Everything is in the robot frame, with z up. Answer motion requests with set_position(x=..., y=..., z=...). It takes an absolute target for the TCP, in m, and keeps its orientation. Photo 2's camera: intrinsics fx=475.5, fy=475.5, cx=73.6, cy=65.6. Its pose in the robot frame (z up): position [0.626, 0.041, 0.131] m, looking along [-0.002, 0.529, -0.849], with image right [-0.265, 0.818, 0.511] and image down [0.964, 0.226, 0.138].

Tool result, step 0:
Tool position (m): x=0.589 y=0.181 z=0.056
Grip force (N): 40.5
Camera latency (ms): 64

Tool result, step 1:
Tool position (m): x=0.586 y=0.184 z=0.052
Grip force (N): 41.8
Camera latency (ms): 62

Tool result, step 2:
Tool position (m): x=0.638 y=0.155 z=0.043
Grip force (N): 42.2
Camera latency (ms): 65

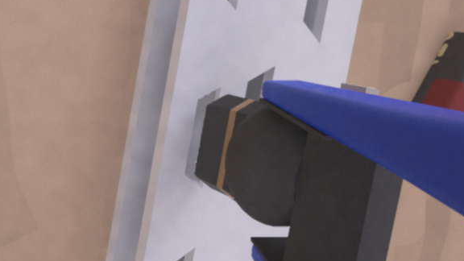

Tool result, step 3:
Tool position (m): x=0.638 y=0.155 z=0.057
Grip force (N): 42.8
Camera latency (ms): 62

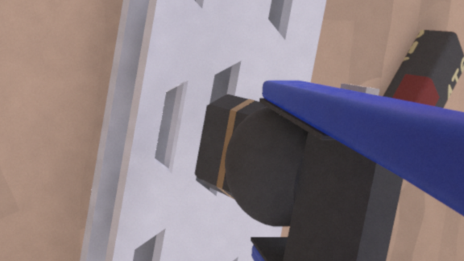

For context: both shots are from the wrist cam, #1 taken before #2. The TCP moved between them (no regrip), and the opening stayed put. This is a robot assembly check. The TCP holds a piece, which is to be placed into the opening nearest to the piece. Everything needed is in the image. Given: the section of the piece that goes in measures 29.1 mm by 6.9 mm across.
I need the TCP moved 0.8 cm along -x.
set_position(x=0.630, y=0.155, z=0.057)
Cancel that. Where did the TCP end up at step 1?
x=0.586 y=0.184 z=0.052
